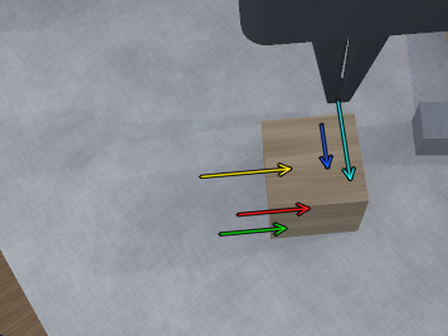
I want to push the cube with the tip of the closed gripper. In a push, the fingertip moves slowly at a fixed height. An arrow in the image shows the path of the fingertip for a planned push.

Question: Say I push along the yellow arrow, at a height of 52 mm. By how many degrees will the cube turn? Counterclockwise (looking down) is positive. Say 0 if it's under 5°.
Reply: 0

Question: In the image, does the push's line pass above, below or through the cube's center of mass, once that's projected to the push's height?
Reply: Through it

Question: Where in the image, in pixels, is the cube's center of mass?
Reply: [311, 177]
